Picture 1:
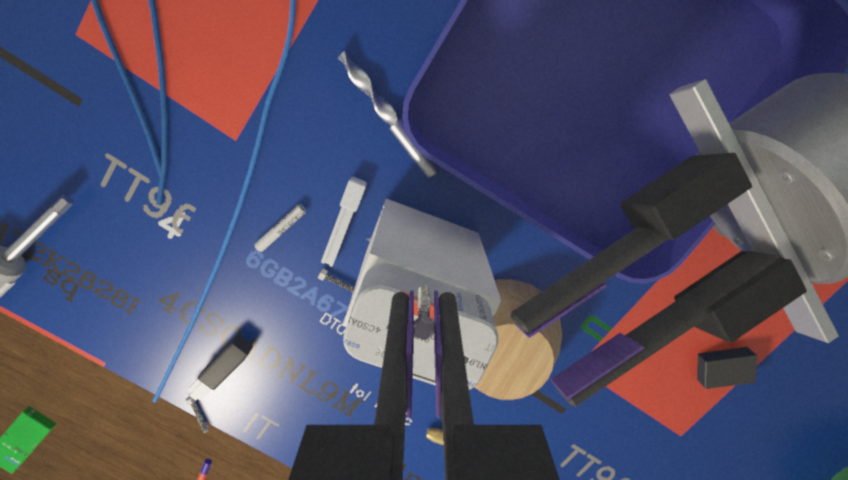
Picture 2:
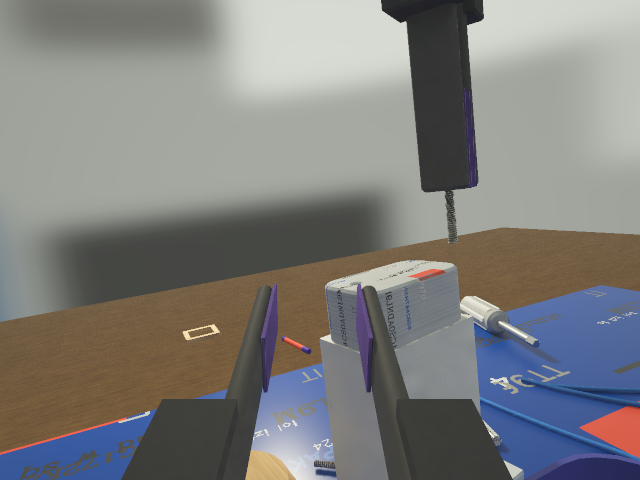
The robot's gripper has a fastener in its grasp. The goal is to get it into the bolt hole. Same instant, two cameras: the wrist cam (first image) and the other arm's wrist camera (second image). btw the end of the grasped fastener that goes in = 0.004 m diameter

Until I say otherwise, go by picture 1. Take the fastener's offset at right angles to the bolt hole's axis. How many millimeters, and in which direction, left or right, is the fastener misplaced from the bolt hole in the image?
12.7 mm, left

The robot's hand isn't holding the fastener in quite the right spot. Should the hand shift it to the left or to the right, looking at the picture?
It should shift it to the right.

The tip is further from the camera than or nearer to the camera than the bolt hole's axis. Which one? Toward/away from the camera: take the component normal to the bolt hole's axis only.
nearer

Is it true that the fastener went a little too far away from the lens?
No
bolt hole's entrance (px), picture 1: (463, 361)
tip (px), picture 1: (424, 290)
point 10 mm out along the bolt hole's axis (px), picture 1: (465, 375)
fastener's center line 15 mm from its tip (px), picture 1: (424, 309)
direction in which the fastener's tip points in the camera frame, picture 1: [0.00, -0.32, 0.95]
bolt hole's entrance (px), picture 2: (356, 283)
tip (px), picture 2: (453, 242)
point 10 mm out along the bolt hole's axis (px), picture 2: (353, 260)
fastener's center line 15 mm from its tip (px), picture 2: (450, 205)
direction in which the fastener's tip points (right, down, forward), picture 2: [0.12, 0.99, 0.12]
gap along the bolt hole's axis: 13.5 mm
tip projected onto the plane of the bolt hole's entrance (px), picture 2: (455, 275)
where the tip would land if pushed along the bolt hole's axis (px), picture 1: (424, 275)
